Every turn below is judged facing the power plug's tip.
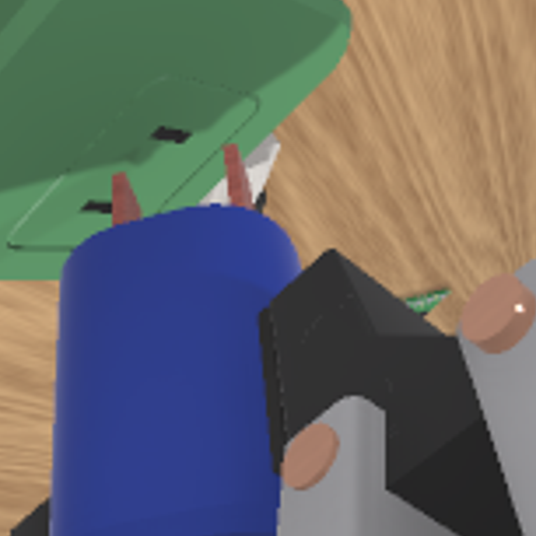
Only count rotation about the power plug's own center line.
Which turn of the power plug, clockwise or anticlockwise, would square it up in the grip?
Clockwise
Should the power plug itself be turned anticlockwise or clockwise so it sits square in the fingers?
Clockwise
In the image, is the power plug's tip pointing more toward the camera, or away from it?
Away
